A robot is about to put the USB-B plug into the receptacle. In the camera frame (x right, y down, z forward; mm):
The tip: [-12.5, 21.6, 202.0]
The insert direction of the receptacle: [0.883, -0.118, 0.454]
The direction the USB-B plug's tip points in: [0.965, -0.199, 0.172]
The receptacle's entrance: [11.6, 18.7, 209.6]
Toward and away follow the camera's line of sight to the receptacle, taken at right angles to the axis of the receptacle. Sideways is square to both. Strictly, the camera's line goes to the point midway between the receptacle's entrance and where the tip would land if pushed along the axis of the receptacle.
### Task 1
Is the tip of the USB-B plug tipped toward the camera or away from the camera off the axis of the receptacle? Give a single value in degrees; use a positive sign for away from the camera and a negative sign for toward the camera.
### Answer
-17

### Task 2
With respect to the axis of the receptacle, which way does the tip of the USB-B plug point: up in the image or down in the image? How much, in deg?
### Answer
Up, 2°

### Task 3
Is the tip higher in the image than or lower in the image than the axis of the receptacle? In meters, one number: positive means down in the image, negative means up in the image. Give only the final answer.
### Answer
-0.001

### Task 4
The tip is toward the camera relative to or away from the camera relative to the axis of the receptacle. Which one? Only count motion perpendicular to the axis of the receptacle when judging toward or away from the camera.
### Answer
Away
